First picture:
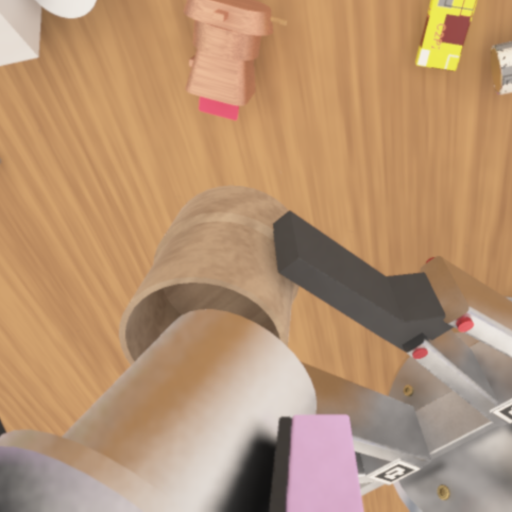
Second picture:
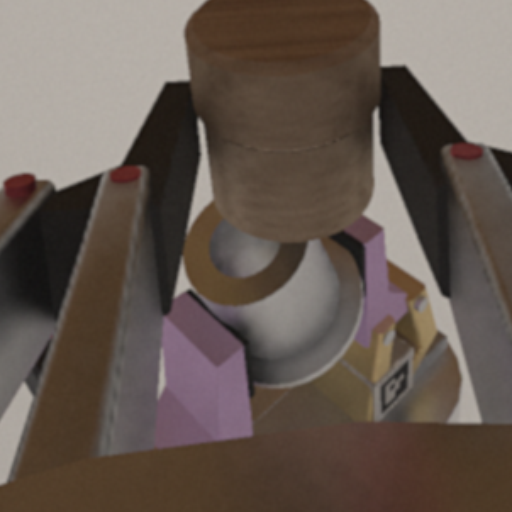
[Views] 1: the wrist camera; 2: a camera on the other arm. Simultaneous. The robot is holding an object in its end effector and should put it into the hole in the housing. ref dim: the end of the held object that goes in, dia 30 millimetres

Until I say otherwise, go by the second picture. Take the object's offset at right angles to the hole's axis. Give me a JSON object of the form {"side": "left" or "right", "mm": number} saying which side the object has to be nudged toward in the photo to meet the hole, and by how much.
{"side": "right", "mm": 11.7}
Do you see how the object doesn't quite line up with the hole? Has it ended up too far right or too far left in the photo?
It's ended up too far left.
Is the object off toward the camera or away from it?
toward
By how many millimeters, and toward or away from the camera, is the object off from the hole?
1.8 mm toward the camera.
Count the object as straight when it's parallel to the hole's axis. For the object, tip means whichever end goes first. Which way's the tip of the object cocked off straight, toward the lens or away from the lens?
Toward
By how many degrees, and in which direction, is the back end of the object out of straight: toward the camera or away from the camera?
13°, away from the camera
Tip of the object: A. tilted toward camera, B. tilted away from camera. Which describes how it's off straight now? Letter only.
A
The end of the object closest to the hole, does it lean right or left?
It leans left.
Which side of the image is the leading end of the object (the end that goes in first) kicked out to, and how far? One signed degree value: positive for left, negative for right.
15°
